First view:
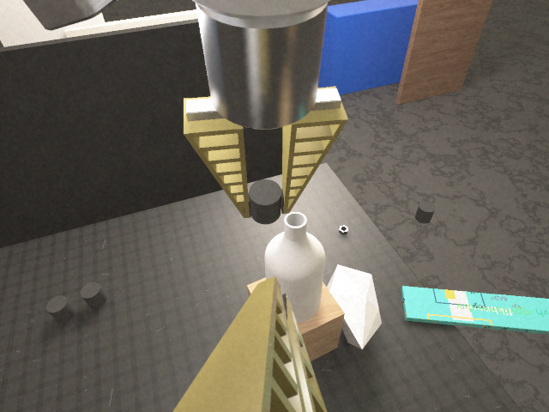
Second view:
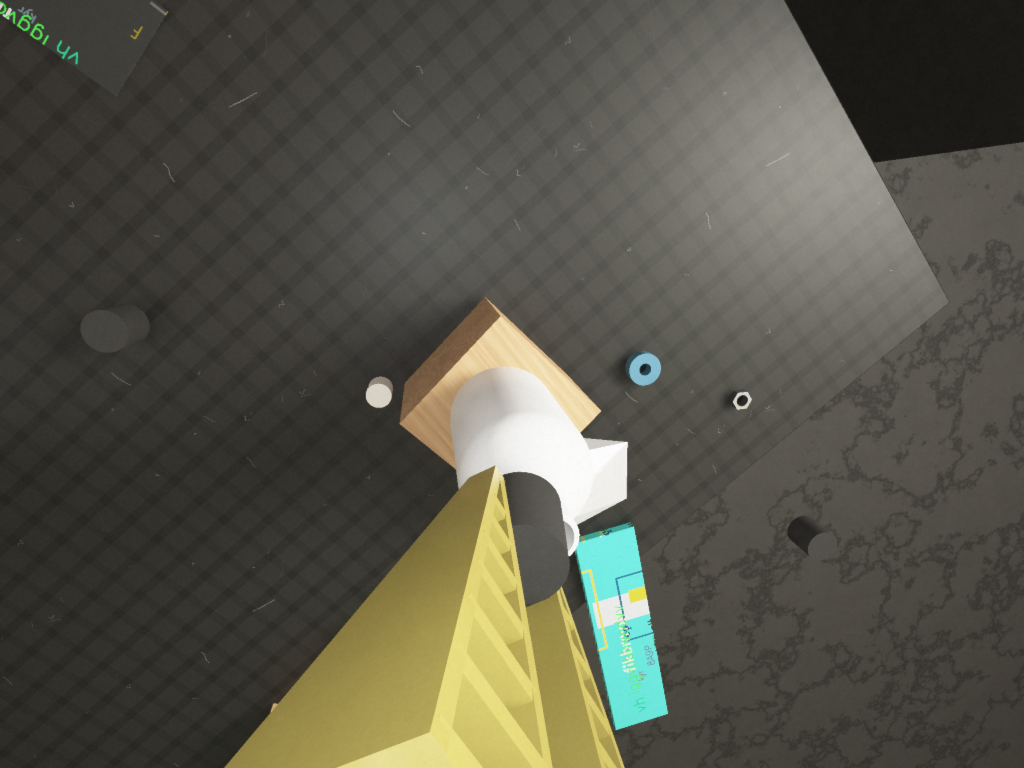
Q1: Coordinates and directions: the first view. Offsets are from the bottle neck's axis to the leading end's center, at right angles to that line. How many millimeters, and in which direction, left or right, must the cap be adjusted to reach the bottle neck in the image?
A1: 24.6 mm, right
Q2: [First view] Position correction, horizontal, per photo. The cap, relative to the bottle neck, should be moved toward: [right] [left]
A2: Right
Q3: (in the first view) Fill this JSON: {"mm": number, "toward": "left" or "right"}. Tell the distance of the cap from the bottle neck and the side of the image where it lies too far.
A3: {"mm": 24.6, "toward": "left"}
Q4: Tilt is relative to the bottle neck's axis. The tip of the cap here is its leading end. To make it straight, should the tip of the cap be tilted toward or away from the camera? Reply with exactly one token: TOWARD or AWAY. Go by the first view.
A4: TOWARD
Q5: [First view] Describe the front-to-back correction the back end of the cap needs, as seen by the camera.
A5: Leaning away from the camera
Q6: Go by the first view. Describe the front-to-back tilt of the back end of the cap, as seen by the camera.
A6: Leaning toward the camera
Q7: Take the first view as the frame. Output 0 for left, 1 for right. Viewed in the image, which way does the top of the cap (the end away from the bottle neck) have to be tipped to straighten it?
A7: 0
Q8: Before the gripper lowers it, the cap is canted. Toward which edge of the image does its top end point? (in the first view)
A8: Right
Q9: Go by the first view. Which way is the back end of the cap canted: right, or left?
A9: It's canted right.
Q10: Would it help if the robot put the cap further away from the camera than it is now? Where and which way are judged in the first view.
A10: Yes
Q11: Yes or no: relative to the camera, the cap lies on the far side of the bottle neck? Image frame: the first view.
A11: No
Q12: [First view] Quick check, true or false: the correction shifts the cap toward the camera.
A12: False
